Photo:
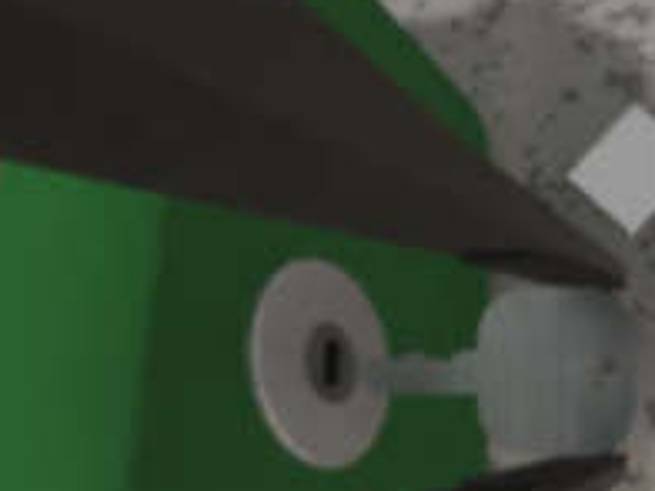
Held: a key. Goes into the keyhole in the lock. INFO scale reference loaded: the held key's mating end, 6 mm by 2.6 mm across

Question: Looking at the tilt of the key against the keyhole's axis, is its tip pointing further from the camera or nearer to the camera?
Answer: Further
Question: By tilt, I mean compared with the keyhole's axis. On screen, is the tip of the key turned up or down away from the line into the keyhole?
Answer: up
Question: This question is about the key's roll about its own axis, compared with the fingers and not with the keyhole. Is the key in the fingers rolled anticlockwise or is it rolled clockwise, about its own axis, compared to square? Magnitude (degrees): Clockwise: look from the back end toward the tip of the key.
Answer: Can't tell exactly from this view: probably between 24° clockwise and 6° anticlockwise. I'd look again from closer, or from another side.
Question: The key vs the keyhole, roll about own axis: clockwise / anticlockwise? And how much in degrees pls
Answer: Hard to tell from this view: somewhere between 12° clockwise and 18° anticlockwise. I'd look again from closer, or from another side.
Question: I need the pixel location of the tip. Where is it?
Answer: [360, 372]
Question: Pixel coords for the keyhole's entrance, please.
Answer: [331, 362]
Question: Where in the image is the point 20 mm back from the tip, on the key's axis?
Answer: [489, 371]
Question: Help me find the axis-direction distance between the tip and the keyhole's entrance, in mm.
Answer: 4
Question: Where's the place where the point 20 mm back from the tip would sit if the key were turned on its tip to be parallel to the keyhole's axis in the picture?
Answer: [491, 357]
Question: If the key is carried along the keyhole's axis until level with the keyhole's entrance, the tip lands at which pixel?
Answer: [333, 375]
